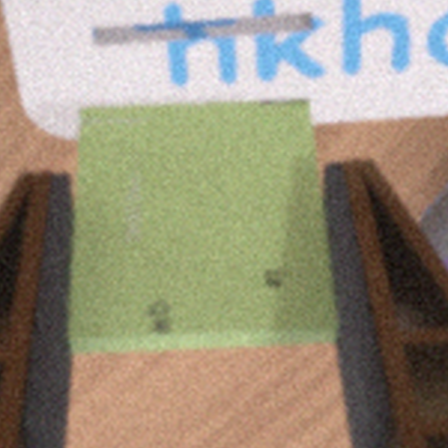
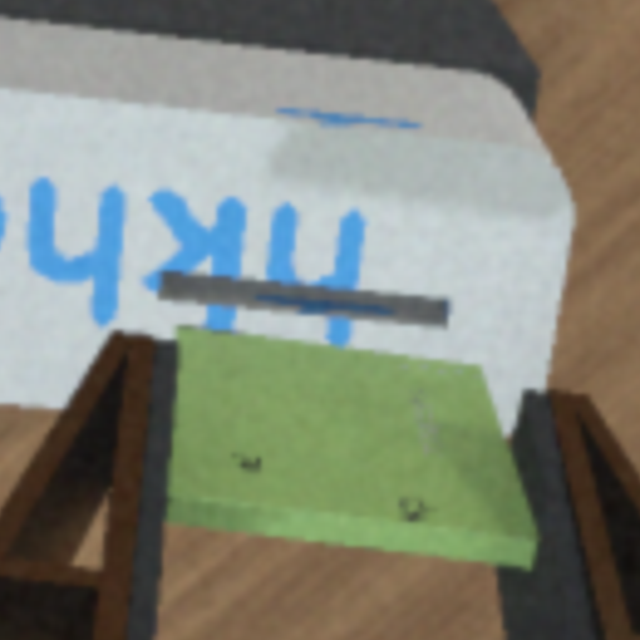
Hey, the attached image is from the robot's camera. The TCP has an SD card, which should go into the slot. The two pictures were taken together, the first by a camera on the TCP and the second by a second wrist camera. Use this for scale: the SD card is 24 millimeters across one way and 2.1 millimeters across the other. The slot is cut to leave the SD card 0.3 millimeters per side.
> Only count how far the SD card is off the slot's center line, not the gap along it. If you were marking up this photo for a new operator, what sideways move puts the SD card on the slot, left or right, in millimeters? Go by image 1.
Right, 1.2 mm

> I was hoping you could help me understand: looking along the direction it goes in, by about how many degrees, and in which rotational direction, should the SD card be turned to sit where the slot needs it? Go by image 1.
2.4° counterclockwise
